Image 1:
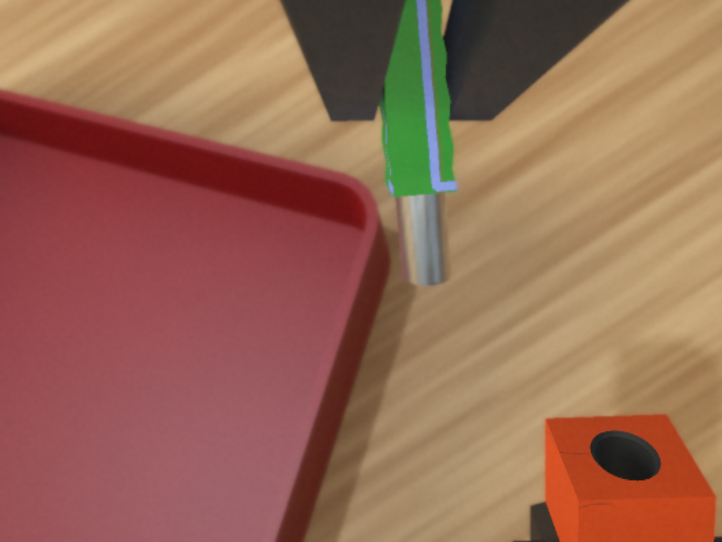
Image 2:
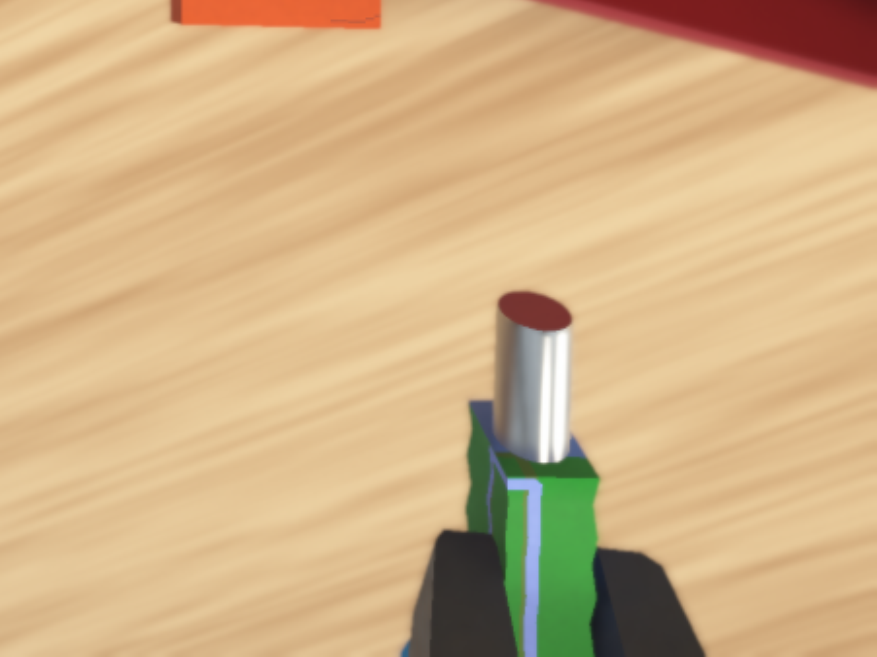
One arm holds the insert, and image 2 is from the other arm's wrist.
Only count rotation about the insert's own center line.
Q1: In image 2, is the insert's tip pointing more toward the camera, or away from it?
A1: toward
